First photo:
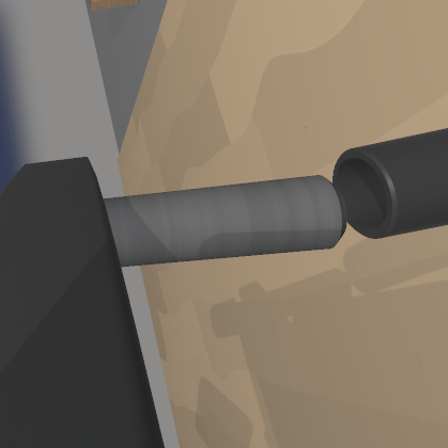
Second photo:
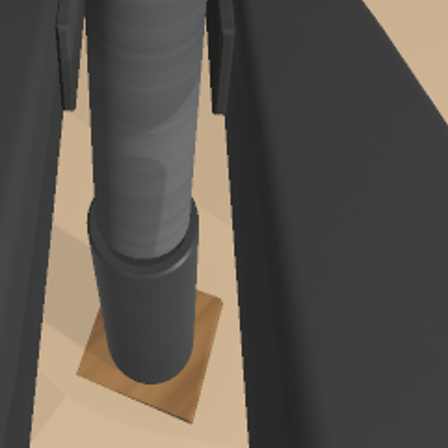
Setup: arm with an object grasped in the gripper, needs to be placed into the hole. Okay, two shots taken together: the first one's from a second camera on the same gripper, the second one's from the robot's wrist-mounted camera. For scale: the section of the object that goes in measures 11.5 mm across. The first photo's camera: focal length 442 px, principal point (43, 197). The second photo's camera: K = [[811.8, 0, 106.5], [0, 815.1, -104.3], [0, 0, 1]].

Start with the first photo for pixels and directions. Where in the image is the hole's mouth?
(359, 193)
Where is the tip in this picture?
(332, 210)
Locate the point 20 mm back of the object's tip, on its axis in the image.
(197, 224)
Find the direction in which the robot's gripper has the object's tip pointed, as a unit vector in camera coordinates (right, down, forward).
[0.98, -0.11, -0.15]
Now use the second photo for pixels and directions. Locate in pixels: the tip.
(142, 219)
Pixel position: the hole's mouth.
(142, 219)
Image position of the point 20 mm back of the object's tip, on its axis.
(143, 117)
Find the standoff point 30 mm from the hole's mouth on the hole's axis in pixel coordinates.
(134, 93)
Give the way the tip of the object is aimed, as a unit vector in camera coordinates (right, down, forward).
[0.02, 0.79, 0.61]
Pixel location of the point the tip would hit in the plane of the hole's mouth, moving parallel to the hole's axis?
(143, 239)
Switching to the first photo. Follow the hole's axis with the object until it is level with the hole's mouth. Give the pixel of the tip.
(370, 203)
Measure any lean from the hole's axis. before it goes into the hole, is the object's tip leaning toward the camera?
yes
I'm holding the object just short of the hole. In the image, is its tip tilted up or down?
Down
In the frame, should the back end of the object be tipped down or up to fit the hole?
down
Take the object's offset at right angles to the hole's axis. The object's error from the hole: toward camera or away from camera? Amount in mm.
Toward camera, 1.9 mm.
